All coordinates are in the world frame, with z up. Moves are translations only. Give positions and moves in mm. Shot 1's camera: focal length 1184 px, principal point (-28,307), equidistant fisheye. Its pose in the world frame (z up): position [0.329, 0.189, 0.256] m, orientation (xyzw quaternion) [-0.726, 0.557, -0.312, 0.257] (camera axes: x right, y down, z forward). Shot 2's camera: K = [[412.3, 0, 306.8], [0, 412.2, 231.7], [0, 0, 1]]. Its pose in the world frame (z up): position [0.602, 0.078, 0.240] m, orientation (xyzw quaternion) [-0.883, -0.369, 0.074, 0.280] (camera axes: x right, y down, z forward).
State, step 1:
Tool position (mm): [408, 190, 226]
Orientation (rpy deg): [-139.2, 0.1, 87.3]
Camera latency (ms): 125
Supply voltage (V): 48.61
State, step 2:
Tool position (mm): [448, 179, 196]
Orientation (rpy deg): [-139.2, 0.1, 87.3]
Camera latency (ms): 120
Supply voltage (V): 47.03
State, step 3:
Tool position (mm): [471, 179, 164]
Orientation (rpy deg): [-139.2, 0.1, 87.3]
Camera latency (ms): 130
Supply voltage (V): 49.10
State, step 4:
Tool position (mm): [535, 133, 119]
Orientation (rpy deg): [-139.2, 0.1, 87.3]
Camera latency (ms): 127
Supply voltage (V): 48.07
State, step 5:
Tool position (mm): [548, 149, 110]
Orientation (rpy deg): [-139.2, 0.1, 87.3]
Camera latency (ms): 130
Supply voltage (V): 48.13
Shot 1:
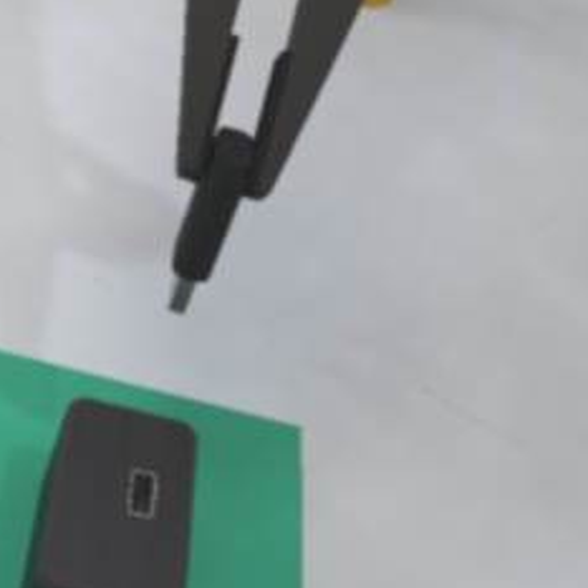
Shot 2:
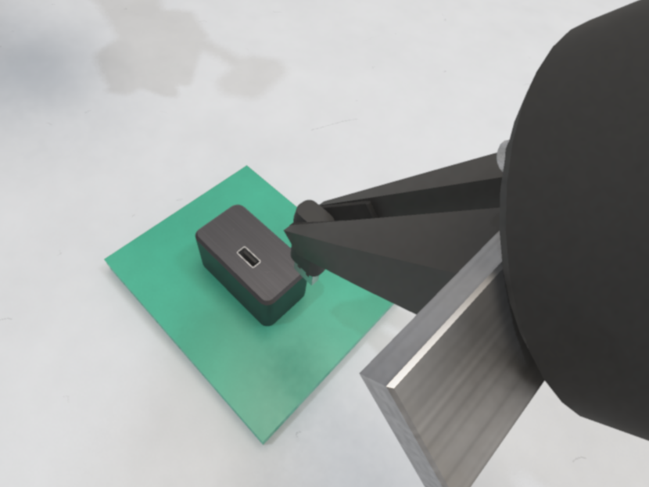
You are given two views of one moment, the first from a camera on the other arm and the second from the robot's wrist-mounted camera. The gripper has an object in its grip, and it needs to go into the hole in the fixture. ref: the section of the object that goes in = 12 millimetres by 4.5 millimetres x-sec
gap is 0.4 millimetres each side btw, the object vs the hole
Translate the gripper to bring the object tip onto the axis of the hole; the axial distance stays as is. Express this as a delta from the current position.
[-38, -2, 0]
